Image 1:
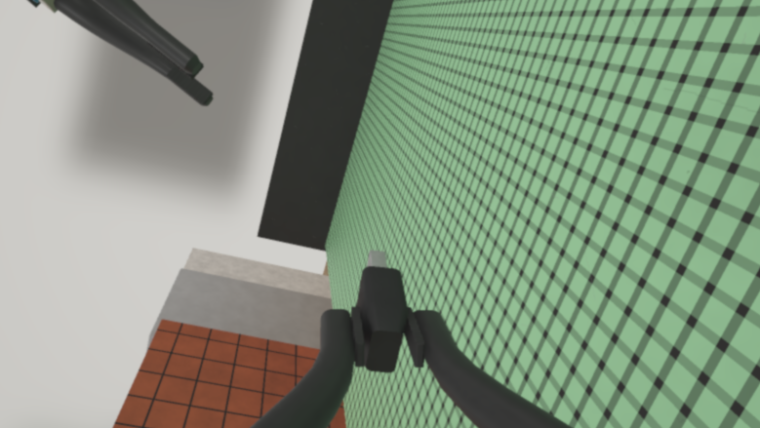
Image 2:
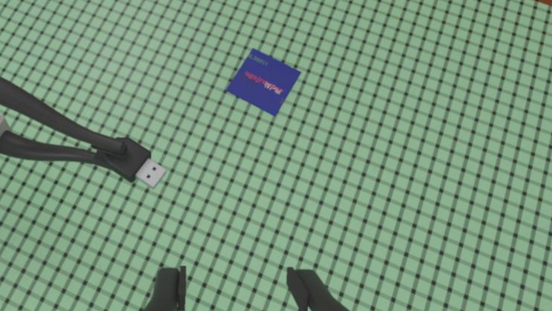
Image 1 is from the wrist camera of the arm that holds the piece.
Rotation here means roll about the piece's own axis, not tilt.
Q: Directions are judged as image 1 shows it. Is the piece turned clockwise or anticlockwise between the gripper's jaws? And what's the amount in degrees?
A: clockwise, 6°

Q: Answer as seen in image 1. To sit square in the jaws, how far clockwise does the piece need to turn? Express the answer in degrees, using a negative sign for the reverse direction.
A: -6

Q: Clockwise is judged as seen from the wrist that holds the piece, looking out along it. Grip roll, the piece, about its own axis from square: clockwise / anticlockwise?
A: clockwise

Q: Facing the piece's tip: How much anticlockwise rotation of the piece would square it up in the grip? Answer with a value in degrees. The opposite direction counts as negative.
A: -6
